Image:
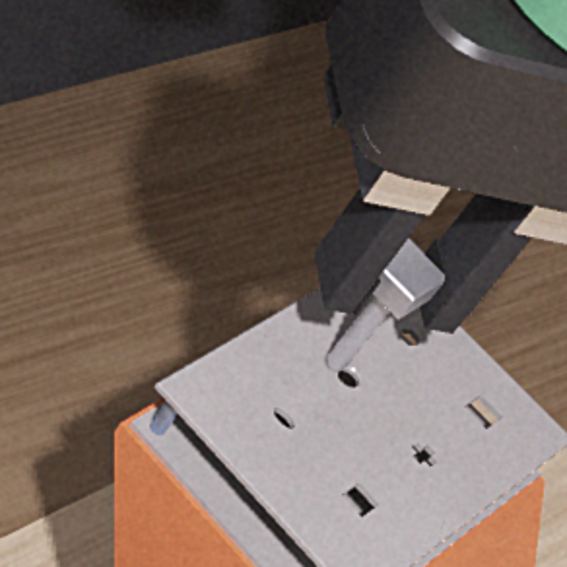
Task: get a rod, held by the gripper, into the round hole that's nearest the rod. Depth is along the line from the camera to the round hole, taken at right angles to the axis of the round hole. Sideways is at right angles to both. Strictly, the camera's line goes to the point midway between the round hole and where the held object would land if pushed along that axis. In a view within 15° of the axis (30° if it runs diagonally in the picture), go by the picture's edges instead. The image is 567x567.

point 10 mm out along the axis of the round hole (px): (365, 355)
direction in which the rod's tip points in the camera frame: [-0.33, 0.62, 0.71]
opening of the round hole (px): (349, 376)
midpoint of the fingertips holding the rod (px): (383, 292)
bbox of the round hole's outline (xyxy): [338, 366, 360, 386]
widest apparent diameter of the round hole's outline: 24 px
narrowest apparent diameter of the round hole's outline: 16 px
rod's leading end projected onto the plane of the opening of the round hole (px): (332, 367)
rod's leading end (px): (333, 366)
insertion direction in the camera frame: [-0.32, 0.63, 0.71]

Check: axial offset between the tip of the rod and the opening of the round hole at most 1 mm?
yes
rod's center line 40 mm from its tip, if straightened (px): (398, 279)
